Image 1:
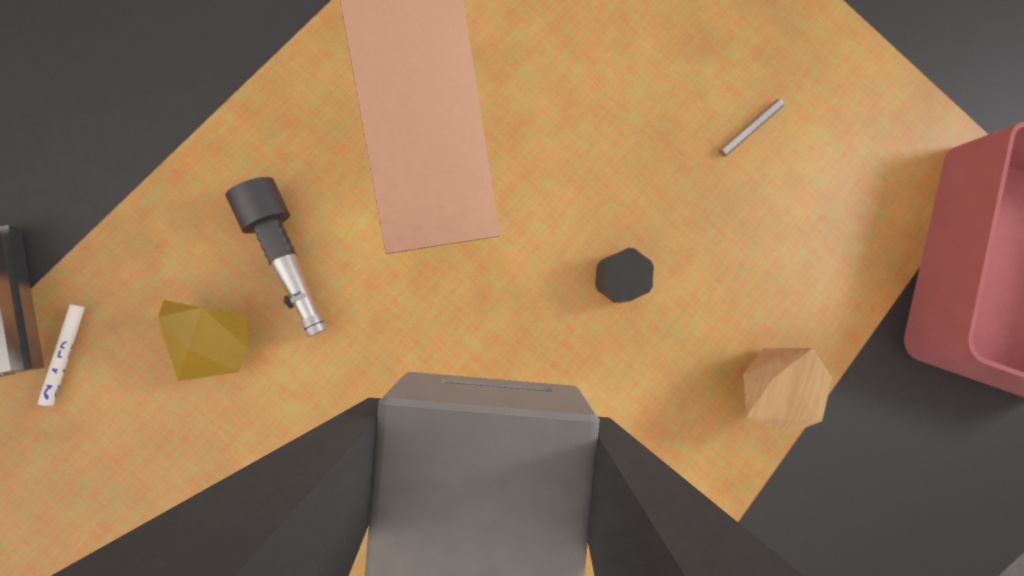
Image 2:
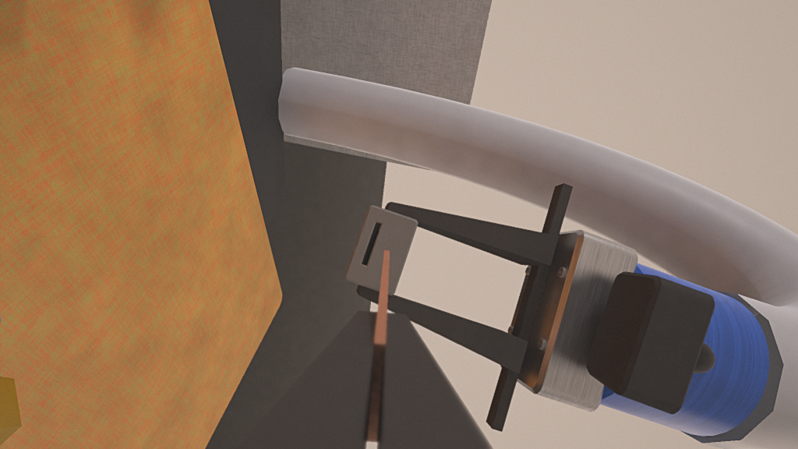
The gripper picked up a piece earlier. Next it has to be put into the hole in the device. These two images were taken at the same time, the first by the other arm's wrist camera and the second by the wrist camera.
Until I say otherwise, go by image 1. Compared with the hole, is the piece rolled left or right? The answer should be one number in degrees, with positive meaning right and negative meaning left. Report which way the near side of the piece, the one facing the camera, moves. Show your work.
Across its leading end, its midline runs from [385, 254] to [498, 236]
Matched to the hole, that would run from [387, 254] to [500, 236]
So it's rolled about 14° right
Final answer: 14
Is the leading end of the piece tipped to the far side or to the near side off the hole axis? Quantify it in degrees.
Far side, 3°
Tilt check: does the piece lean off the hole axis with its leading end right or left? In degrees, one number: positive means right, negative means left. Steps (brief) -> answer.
Leading end at [443, 245]
30 mm back along its center line: [414, 68]
If it were straight, that would be at [458, 70]
The difference has a component of 43.9 px left
At about 5.96 px/mm, that's 43.9 / 5.96 = 7.4 mm
Its rear end leans asin(7.4 / 30) = 14° that way, so its leading end points right
Final answer: 14
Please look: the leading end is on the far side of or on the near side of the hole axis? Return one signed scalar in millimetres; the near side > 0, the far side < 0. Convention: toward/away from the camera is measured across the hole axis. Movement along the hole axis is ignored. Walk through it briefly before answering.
Leading end at [443, 245], hole at [497, 385]
Gap along the axis ≈ 25.7 mm
Pushed straight in, it lands at [431, 392]
Its miss has a component of 12.2 px to the near side
Scale that way ≈ 1.22 px/mm
Offset = 12.2 / 1.22 = 10.0 mm
Final answer: 10.0
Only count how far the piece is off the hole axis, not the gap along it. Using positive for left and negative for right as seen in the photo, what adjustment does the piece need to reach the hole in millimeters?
-11.9 mm
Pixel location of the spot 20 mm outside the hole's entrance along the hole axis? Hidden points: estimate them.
[506, 282]
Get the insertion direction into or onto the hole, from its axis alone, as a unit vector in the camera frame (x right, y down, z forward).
[-0.09, 1.00, 0.03]
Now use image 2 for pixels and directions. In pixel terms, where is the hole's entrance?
[371, 243]
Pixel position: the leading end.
[385, 275]
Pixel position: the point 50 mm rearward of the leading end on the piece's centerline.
[381, 322]
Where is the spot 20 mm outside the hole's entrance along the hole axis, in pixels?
[369, 240]
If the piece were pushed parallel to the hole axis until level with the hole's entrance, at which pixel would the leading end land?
[385, 274]
